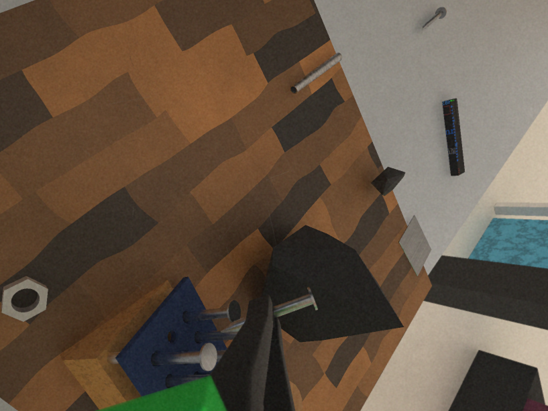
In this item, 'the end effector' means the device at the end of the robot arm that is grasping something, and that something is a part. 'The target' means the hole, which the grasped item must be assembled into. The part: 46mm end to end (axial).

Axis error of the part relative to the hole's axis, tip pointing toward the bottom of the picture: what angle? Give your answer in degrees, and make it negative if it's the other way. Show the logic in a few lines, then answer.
Tip at (220, 331)
30 mm back along its center line: (281, 309)
If it were straight, that would be at (278, 327)
The difference has a component of 18.1 px toward the top of the picture
At about 2.34 px/mm, that's 18.1 / 2.34 = 7.7 mm
Its tail end leans asin(7.7 / 30) = 15° that way, so its tip points toward the bottom of the picture
Answer: 15
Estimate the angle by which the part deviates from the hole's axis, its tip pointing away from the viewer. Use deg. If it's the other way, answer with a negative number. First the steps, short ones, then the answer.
If it were straight, the part would be seen about 55° from end-on
It's seen about 77° from end-on
Its tail end leans 77 - 55 = 22° away from the viewer, so its tip points toward the viewer
Answer: -22
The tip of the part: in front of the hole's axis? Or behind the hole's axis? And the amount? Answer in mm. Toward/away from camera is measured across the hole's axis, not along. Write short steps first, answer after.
Tip at (220, 331), hole at (173, 336)
Gap along the axis ≈ 28.1 mm
Pushed straight in, it lands at (174, 335)
Its miss has a component of 1.6 px away from the viewer
Scale that way ≈ 1.4 px/mm
Offset = 1.6 / 1.4 = 1.1 mm
Answer: 1.1 mm behind
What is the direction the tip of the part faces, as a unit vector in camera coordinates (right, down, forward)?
[-0.94, 0.35, 0.01]
